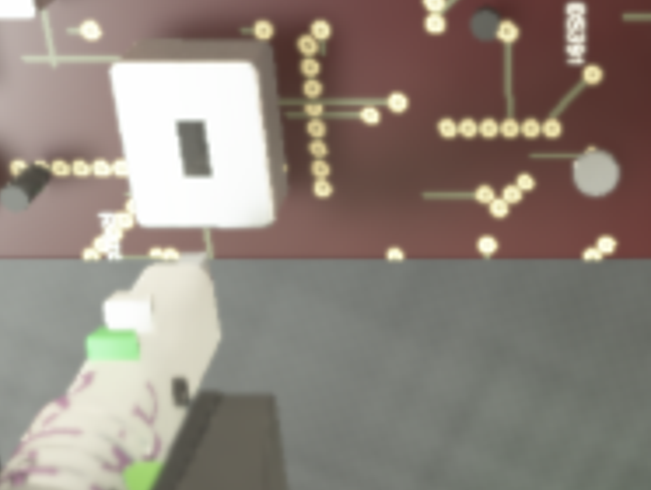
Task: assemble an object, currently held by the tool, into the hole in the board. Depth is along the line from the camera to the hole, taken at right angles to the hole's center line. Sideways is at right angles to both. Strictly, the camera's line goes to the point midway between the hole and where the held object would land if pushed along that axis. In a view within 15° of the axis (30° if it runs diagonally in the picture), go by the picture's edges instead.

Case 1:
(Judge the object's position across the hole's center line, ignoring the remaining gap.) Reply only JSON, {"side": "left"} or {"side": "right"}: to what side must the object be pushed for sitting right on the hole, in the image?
{"side": "left"}
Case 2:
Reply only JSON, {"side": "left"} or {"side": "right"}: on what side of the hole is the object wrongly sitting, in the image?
{"side": "right"}
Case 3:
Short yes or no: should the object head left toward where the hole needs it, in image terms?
Yes
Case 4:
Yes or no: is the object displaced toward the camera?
No
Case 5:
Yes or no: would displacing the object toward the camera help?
Yes
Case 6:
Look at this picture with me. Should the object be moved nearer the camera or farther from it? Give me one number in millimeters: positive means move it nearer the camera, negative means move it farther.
+9.6 mm
